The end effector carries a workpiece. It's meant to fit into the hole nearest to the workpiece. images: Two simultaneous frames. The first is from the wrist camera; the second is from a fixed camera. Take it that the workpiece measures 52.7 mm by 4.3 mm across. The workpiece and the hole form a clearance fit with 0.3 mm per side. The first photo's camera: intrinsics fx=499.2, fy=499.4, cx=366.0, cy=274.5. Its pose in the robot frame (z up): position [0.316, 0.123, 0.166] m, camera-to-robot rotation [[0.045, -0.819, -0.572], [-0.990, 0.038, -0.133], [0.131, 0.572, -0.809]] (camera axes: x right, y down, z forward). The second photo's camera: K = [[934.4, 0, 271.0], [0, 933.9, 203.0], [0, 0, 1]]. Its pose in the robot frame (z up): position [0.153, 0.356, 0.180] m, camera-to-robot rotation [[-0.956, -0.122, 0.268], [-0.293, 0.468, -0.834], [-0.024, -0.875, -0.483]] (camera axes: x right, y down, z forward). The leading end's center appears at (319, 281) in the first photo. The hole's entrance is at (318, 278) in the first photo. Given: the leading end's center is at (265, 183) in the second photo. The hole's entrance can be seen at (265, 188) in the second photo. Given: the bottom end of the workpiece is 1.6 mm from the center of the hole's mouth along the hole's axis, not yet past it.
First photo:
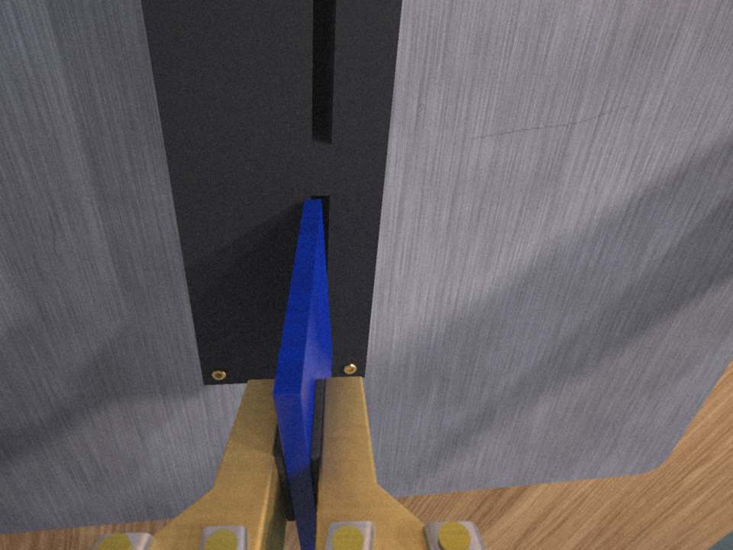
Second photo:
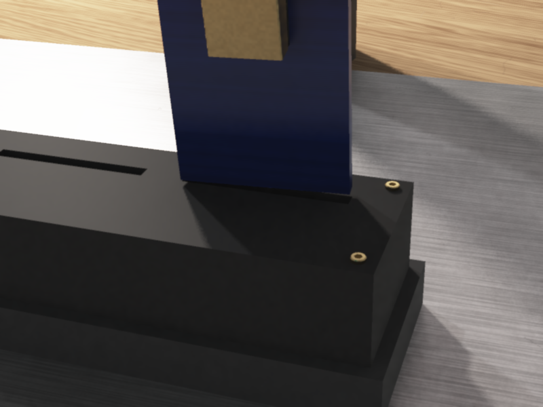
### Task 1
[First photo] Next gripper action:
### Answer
Swing the workpiece's tail end 6° to the right, pivoting on its leading end. Twist it 5° clockwise, as seen from its tail end. Then push it straight in.
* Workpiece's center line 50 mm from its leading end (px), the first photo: (308, 422)
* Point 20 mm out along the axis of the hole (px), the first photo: (322, 323)
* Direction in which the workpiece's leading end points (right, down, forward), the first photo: [-0.03, -0.57, 0.82]
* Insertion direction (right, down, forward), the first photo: [-0.13, -0.57, 0.81]
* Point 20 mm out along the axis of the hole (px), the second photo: (263, 128)
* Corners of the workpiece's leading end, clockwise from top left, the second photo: (184, 172), (352, 187), (349, 195), (180, 180)
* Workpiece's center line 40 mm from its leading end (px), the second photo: (256, 64)
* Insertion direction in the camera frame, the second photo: [0.02, 0.88, 0.48]
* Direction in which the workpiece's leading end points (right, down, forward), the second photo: [0.05, 0.82, 0.57]
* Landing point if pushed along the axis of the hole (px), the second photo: (265, 188)
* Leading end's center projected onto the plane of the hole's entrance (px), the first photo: (319, 278)
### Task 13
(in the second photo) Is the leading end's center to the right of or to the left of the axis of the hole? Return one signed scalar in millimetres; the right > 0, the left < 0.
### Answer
0.0
